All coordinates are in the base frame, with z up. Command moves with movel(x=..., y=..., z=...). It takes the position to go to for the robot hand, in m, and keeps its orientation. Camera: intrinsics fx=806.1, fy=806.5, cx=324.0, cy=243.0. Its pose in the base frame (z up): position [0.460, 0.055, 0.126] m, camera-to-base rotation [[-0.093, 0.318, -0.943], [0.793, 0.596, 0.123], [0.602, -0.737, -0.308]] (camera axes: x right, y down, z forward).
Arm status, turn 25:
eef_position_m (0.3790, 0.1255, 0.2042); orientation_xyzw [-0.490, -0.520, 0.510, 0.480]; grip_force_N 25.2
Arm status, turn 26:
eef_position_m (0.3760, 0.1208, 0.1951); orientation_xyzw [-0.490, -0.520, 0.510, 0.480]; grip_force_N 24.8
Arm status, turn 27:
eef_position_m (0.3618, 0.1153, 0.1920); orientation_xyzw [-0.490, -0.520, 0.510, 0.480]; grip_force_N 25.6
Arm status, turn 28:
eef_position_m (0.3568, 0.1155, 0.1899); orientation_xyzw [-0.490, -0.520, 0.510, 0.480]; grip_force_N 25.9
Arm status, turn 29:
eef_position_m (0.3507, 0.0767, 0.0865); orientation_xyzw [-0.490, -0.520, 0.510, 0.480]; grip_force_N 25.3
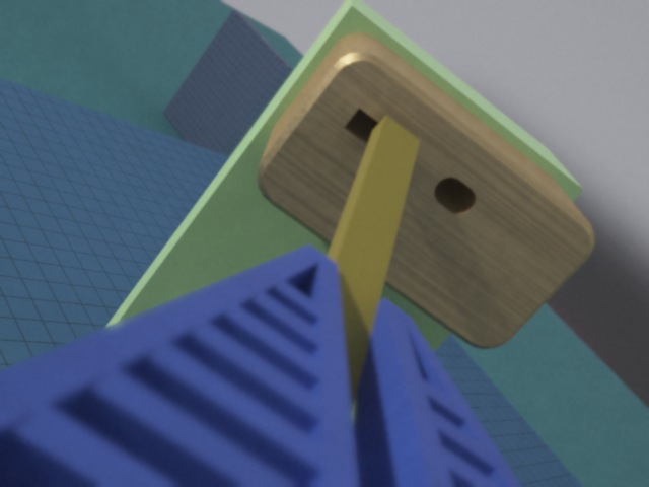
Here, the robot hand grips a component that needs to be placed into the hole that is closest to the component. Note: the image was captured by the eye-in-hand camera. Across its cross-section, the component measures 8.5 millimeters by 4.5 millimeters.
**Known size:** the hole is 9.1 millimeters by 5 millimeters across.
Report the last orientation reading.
[-0.490, -0.520, 0.510, 0.480]
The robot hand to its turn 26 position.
movel(x=0.3760, y=0.1208, z=0.1951)
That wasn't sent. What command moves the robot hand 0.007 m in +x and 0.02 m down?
movel(x=0.3577, y=0.0767, z=0.0665)
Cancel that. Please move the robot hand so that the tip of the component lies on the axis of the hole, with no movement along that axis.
movel(x=0.3511, y=0.0721, z=0.0838)
